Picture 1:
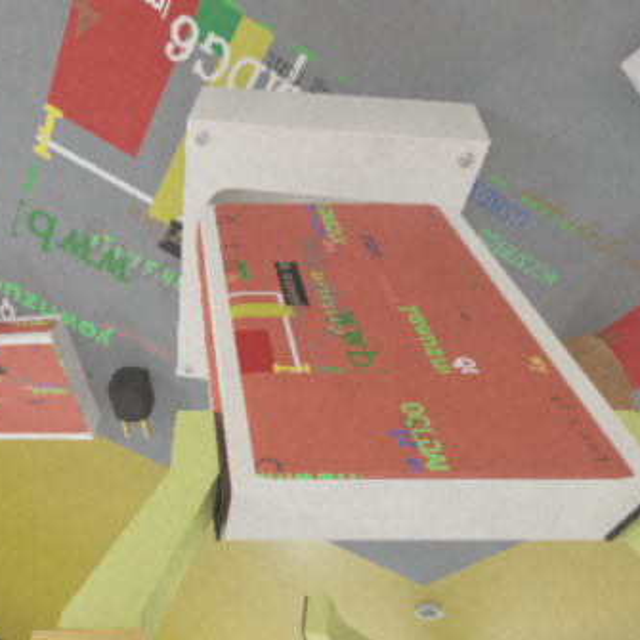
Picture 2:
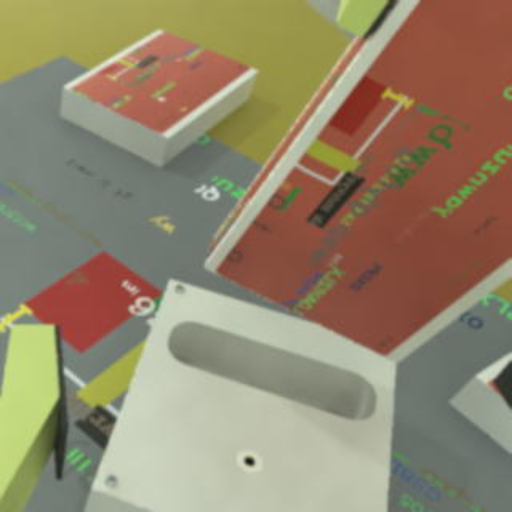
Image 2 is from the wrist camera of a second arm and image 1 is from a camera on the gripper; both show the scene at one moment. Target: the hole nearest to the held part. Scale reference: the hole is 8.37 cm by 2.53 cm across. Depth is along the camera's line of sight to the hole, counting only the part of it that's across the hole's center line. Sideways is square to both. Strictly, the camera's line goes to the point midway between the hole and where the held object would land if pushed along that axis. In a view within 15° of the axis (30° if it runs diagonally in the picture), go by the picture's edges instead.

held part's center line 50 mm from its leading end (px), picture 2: (397, 198)
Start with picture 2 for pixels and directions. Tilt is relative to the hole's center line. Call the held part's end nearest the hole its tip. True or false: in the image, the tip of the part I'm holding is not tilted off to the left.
False
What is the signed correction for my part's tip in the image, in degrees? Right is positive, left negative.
12°
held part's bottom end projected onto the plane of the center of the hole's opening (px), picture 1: (320, 196)
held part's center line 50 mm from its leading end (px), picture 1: (354, 327)
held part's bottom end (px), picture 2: (301, 297)
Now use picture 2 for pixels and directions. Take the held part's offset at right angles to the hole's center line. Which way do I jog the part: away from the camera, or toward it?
toward
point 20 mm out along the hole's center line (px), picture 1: (311, 257)
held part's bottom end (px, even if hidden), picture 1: (318, 235)
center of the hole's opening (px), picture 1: (313, 229)
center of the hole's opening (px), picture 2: (269, 368)
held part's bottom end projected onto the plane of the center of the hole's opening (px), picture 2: (273, 346)
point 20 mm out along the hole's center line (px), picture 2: (288, 336)
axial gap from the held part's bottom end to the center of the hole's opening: 29 mm
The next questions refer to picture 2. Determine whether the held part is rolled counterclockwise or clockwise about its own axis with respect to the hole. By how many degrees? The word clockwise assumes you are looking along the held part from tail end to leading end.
0°
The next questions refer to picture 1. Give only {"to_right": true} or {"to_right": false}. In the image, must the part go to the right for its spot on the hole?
{"to_right": false}
